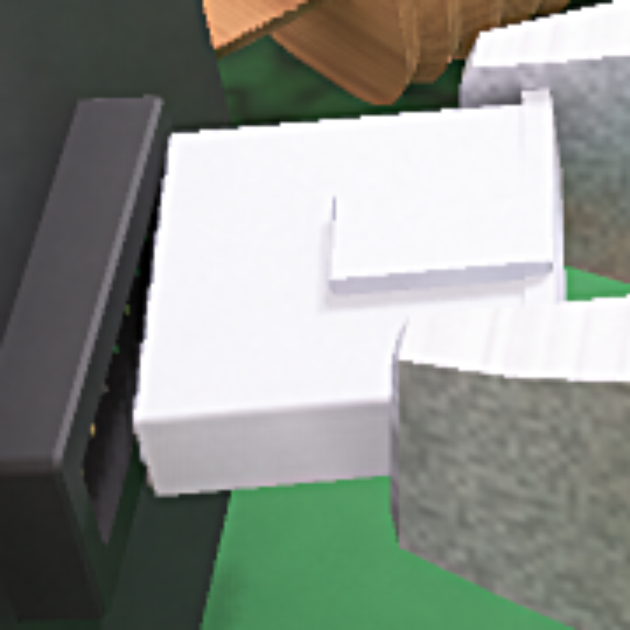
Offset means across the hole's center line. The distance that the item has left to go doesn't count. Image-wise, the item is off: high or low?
High
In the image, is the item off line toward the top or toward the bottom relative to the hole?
Toward the top
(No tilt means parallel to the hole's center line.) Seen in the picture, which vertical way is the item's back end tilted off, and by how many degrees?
Up, 3.2°
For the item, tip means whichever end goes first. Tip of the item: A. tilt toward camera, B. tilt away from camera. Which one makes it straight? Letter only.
B
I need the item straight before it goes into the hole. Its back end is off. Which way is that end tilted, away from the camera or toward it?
Away from the camera.
